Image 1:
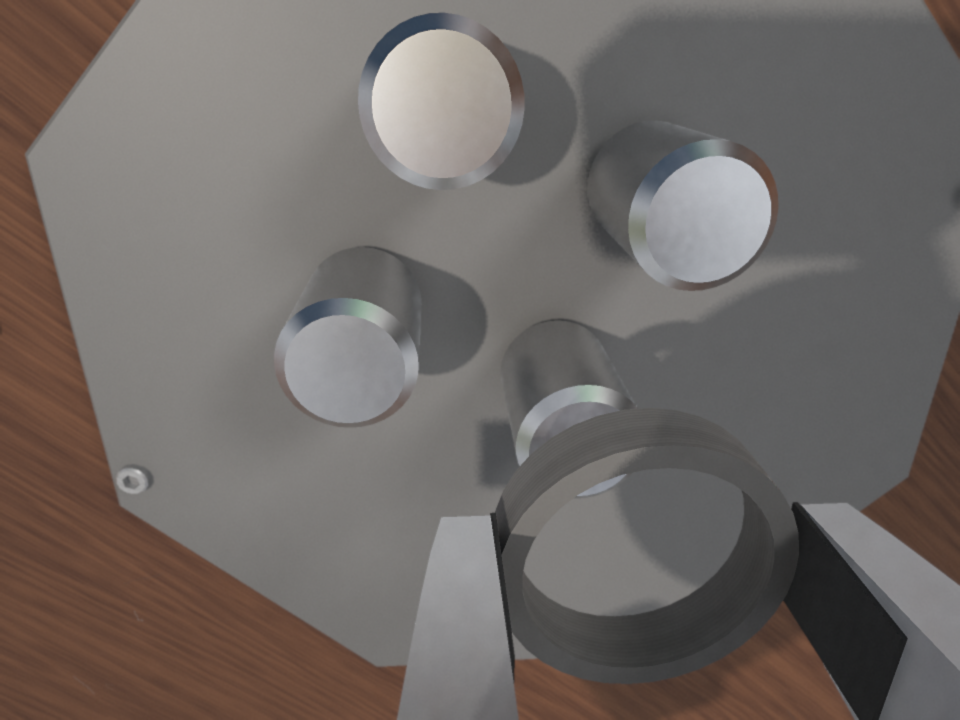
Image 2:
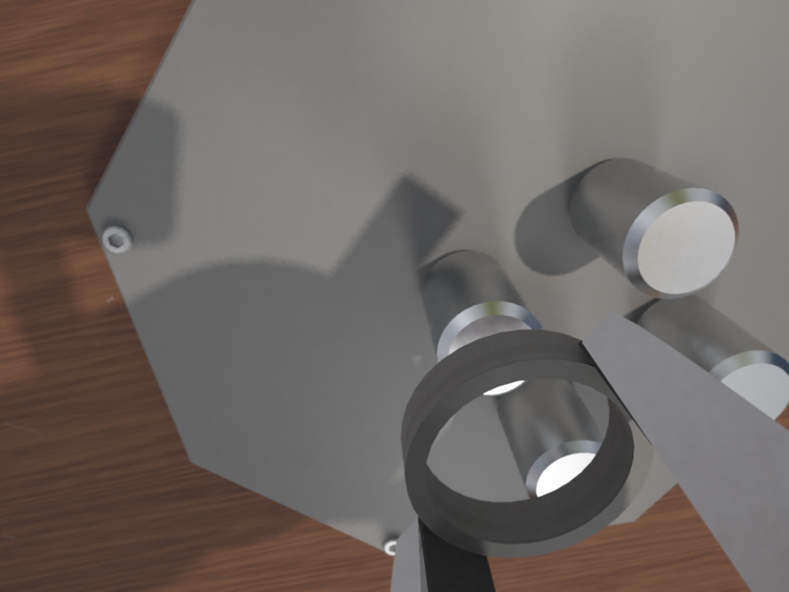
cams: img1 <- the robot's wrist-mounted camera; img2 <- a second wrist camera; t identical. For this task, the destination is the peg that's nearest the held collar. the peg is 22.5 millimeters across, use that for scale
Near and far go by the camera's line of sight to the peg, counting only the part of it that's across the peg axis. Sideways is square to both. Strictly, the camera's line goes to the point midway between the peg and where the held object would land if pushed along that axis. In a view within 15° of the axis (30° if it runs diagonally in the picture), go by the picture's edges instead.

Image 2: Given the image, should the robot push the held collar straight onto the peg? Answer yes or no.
Yes. It's lined up and straight, so guide it straight on.
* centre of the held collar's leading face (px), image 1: (629, 528)
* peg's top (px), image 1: (583, 450)
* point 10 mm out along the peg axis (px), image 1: (596, 485)
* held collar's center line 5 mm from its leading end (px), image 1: (639, 552)
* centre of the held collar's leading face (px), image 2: (514, 429)
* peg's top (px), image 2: (493, 355)
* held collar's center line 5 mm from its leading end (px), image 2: (522, 449)
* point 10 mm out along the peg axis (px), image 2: (505, 383)
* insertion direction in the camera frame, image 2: [-0.06, -0.41, 0.91]
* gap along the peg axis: 21.0 mm
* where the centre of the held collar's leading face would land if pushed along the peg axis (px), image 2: (487, 364)
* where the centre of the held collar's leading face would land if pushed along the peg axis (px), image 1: (596, 448)
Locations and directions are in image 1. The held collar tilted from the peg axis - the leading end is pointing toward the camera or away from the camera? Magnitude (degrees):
0.0 degrees
